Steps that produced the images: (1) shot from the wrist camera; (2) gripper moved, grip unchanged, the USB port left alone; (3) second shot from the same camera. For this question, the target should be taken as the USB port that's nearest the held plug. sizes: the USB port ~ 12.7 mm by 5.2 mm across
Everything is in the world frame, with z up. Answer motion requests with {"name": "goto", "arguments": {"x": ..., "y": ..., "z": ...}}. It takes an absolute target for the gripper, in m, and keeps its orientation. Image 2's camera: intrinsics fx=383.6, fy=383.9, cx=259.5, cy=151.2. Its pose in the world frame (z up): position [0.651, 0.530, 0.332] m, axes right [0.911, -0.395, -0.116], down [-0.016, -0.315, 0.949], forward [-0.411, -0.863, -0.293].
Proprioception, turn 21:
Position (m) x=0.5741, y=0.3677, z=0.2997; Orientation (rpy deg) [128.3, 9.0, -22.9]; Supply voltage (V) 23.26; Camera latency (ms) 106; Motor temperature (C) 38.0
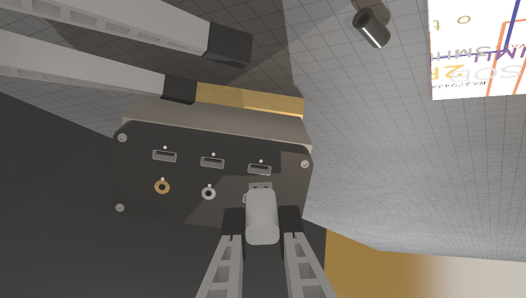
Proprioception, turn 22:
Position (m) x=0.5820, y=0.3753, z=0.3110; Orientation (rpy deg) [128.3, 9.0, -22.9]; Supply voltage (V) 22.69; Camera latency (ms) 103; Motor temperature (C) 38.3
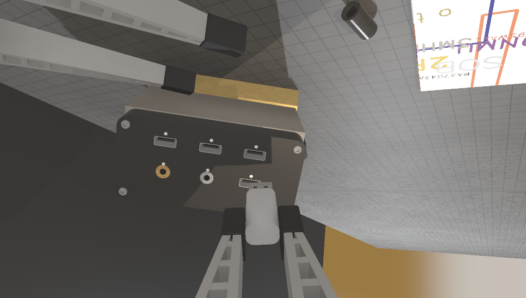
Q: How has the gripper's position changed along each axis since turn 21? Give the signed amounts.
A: x=0.0079, y=0.0076, z=0.0113
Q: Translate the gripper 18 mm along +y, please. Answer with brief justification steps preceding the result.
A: Now at x=0.5820, y=0.3753, z=0.3110
Move by x=0.0000, y=0.0180, z=0.0000
x: 0.5820 + 0.0000 = 0.5820
y: 0.3753 + 0.0180 = 0.3933
z: 0.3110 + 0.0000 = 0.3110
Answer: {"name": "goto", "arguments": {"x": 0.5820, "y": 0.3933, "z": 0.3110}}
